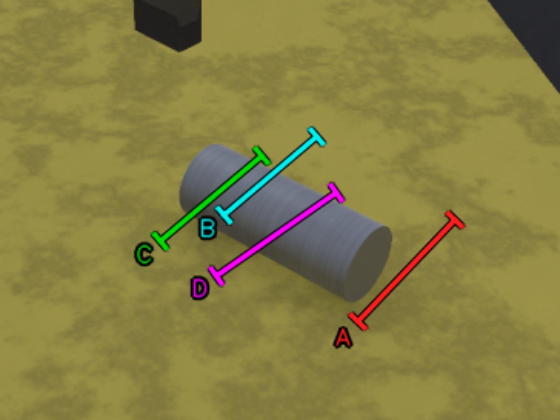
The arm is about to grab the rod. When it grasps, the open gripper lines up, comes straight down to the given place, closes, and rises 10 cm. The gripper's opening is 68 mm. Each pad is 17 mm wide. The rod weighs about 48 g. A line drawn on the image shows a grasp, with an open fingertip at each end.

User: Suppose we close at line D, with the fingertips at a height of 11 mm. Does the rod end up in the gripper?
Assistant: Yes
